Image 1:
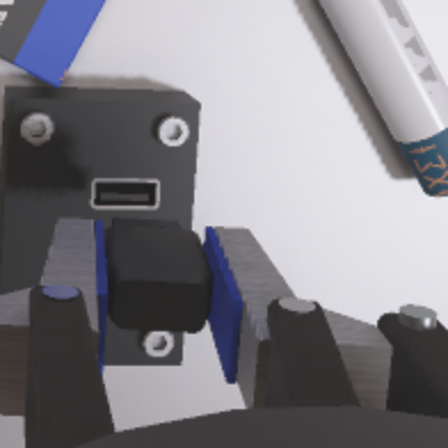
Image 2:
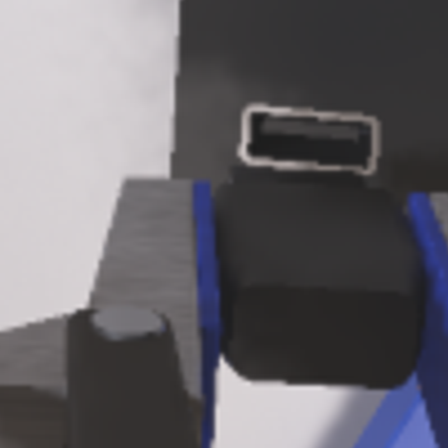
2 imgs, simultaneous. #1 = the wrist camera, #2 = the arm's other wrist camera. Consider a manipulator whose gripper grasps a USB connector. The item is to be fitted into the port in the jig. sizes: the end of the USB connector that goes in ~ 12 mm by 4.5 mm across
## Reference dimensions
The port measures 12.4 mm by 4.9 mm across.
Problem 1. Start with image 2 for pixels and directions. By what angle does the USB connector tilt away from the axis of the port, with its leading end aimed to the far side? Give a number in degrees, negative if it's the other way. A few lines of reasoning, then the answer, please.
Leading end at (294, 191)
30 mm back along its center line: (319, 313)
If it were straight, that would be at (264, 312)
The difference has a component of 12.2 px to the near side
At about 12.35 px/mm, that's 12.2 / 12.35 = 1.0 mm
Its back end leans asin(1.0 / 30) = 2° that way, so its leading end points to the far side
Final answer: 2
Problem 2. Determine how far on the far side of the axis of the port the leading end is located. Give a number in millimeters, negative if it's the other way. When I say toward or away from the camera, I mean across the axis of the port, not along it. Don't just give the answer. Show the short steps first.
Image 2: leading end at (294, 191), port at (309, 140)
Image 1: leading end at (145, 230), port at (125, 193)
Let g be the gap along the axis, d the offset away from image 2's camera, and s the offset to the right in image 2
s ≈ -0.2 mm
In image 2 it looks 4.8 mm out along the axis: 0.29 g + 0.96 d = 4.8
In image 1 it looks 7.4 mm out along the axis: 0.33 g - 0.66 d - 0.67 s = 7.4
Solving: g = 20.0 mm, d = -1.0 mm
Final answer: -1.0
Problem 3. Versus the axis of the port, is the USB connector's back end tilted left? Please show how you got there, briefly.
Leading end at (294, 191)
30 mm back along its center line: (319, 313)
If it were straight, that would be at (264, 312)
The difference has a component of 53.3 px right
At about 13.16 px/mm, that's 53.3 / 13.16 = 4.1 mm
Its back end leans asin(4.1 / 30) = 8° that way, so its leading end points left
Final answer: No
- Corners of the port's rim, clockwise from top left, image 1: (95, 181), (157, 182), (155, 206), (93, 205)
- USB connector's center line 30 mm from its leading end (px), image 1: (157, 294)
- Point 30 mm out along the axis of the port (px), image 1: (158, 243)
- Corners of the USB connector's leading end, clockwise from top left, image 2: (230, 163), (362, 170), (359, 218), (227, 211)
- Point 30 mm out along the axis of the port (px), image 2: (284, 240)
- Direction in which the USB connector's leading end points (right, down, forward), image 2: [0.01, -0.16, 0.99]
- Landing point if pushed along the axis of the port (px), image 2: (310, 129)
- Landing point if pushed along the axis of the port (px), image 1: (125, 199)
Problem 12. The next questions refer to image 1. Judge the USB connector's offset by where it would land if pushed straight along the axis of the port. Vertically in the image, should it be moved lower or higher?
Higher
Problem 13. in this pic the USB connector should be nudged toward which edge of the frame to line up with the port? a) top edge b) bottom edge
a
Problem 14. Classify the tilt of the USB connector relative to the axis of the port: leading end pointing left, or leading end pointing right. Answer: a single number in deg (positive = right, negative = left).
8
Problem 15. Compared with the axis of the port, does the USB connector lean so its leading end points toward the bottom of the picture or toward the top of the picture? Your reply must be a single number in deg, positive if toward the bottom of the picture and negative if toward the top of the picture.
0
